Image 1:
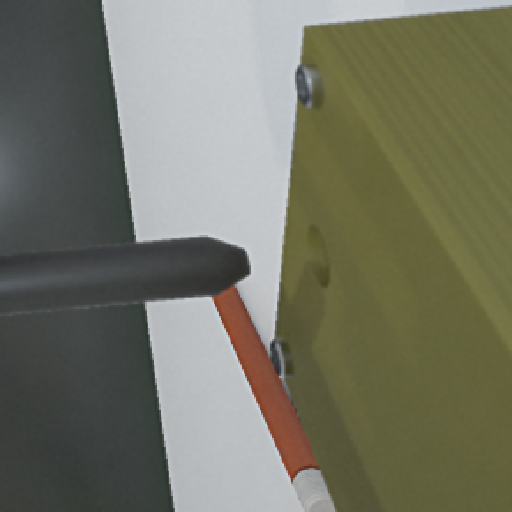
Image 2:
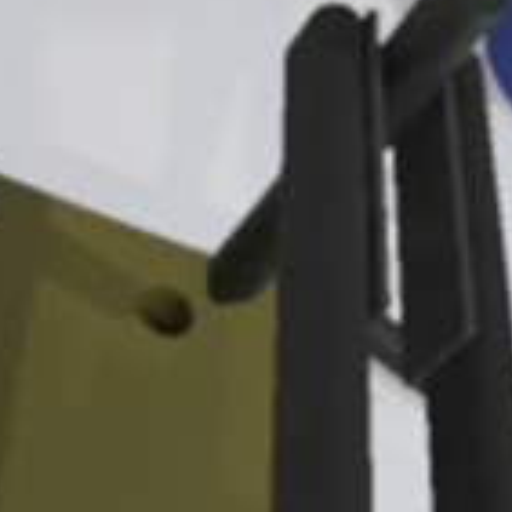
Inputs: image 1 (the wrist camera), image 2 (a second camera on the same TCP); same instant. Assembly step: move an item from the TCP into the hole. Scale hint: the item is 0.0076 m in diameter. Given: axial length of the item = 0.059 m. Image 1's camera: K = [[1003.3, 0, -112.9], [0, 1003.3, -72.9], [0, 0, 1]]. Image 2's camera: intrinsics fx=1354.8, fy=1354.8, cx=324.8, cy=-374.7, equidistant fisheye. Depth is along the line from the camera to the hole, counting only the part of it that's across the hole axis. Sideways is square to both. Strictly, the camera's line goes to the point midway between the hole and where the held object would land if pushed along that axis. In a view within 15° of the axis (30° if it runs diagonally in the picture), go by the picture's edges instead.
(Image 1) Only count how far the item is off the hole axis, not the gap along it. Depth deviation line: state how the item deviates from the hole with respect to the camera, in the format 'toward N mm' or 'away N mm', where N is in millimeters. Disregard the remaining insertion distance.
toward 3.9 mm
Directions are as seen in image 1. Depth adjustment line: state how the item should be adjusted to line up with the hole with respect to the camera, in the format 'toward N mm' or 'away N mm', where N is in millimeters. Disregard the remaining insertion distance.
away 3.9 mm
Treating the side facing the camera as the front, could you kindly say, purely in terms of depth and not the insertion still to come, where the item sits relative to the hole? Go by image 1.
In front of it
